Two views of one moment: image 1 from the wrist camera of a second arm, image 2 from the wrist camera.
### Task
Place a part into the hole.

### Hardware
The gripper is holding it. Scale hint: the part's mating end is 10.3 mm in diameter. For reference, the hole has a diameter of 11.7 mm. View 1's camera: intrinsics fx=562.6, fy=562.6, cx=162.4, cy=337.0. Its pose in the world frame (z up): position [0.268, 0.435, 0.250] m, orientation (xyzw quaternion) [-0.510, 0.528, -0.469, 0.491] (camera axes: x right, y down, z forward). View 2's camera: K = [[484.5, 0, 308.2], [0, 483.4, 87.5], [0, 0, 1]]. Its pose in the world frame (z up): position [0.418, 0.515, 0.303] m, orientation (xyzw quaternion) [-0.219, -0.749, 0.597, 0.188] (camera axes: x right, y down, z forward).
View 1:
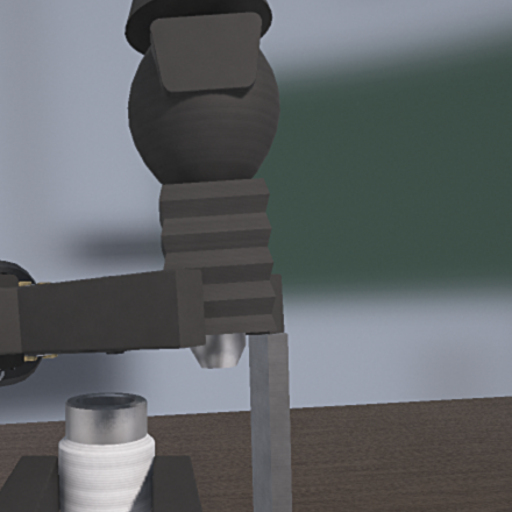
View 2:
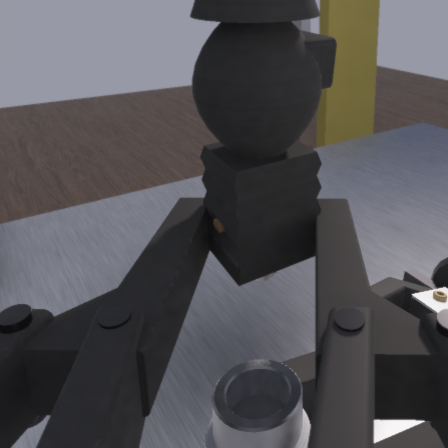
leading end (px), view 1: [219, 366]
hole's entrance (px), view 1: [106, 399]
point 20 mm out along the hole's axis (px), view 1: [105, 302]
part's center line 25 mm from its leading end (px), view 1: [210, 228]
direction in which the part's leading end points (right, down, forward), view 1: [0.07, 1.00, 0.04]
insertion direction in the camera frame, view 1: [0.00, 1.00, 0.08]
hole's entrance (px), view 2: [257, 390]
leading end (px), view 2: [262, 272]
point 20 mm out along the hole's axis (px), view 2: [255, 293]
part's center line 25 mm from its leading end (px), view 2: [260, 174]
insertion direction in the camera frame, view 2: [0.00, 0.98, 0.18]
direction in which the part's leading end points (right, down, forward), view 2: [0.00, 0.97, 0.26]
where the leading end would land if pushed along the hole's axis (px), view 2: [263, 305]
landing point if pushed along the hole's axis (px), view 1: [218, 412]
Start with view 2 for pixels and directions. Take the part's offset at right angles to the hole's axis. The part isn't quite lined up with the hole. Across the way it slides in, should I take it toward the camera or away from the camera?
toward
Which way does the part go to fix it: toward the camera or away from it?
Toward the camera, 25.4 mm.
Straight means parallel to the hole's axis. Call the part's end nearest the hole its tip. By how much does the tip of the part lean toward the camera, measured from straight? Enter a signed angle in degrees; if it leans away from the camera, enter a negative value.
-4°
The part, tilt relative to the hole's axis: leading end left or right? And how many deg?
1 degree right
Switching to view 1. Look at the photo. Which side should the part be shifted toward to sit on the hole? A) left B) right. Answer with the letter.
A
